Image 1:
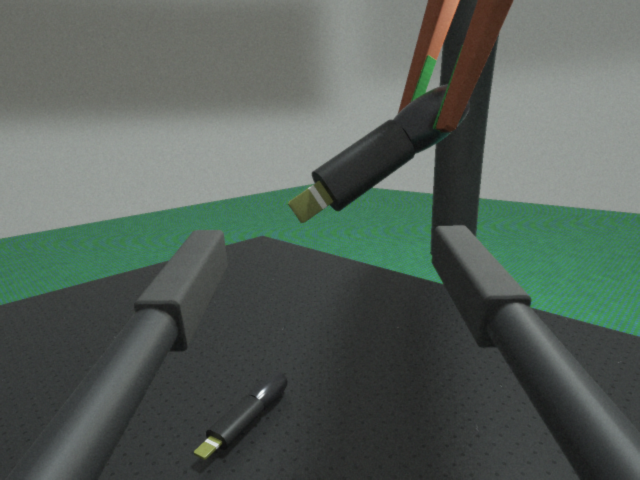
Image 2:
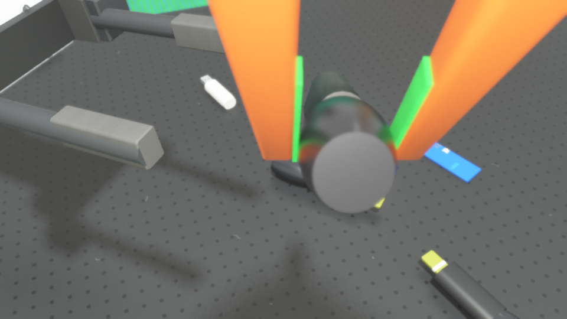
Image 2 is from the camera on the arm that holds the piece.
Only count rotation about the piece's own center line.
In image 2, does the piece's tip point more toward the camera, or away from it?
Away

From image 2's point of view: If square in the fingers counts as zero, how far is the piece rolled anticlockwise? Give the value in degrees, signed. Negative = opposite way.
-18

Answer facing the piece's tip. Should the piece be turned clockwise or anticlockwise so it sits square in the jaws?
Clockwise
